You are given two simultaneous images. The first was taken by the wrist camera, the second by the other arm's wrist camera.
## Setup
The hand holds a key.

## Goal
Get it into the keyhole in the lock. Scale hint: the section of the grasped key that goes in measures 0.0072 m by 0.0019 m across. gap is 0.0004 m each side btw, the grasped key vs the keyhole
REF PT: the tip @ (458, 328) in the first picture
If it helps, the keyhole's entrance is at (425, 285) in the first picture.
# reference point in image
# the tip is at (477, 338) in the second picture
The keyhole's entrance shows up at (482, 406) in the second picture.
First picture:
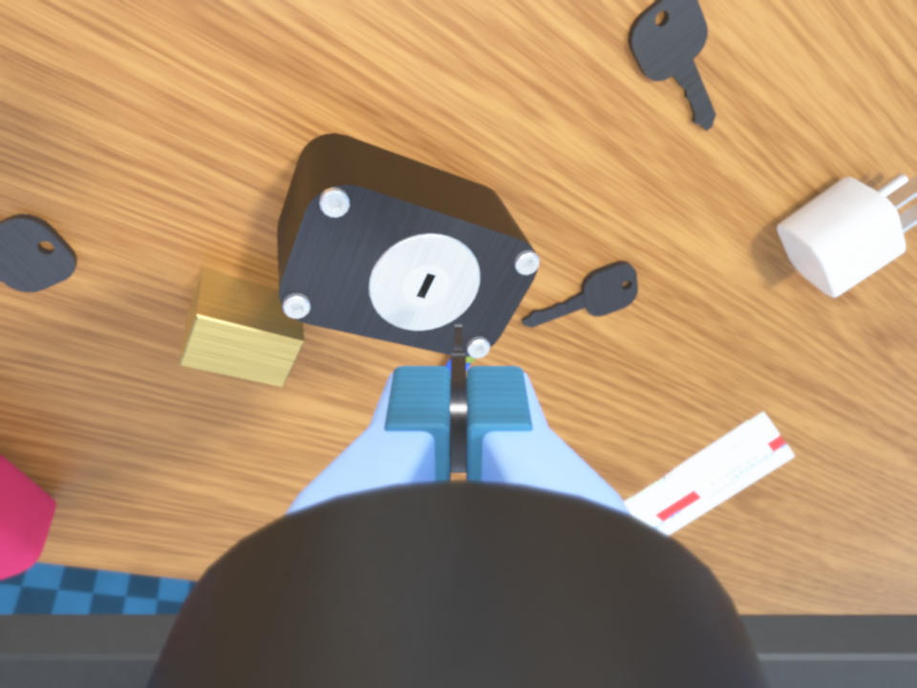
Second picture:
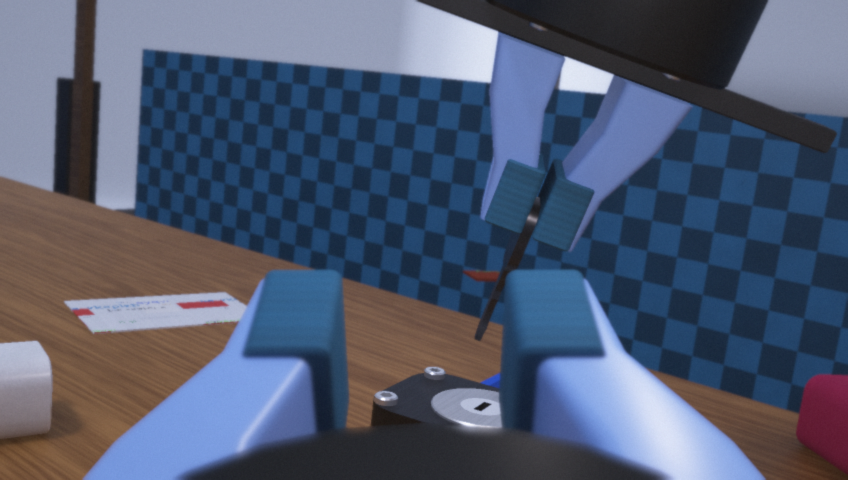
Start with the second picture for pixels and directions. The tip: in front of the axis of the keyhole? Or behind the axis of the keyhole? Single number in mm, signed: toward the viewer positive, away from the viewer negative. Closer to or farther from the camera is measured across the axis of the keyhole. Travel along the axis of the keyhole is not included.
0
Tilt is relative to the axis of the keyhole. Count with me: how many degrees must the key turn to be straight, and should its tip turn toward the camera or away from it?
8 degrees, toward the camera.
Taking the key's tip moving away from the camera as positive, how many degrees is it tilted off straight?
8°
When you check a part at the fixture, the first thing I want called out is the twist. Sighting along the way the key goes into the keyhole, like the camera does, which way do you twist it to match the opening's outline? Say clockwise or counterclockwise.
clockwise
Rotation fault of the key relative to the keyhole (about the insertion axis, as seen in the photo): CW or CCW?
CCW
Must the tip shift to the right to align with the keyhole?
Yes
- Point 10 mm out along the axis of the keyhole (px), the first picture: (433, 307)
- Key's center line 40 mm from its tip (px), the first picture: (458, 430)
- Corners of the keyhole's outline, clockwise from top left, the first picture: (427, 272), (436, 275), (424, 298), (415, 296)
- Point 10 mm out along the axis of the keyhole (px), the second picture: (486, 374)
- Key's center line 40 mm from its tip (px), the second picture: (528, 215)
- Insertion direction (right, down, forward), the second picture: [-0.11, 0.98, 0.17]
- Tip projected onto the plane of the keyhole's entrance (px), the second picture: (469, 405)
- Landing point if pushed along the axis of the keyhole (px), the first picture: (440, 283)
